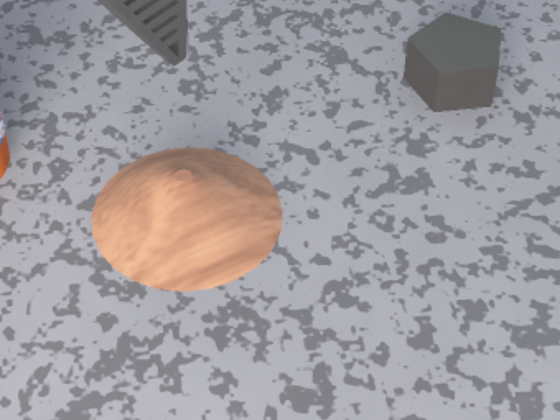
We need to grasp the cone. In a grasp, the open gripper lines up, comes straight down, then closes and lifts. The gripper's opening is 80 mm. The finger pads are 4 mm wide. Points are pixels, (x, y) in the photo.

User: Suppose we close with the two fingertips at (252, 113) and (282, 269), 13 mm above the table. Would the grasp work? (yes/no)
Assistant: no
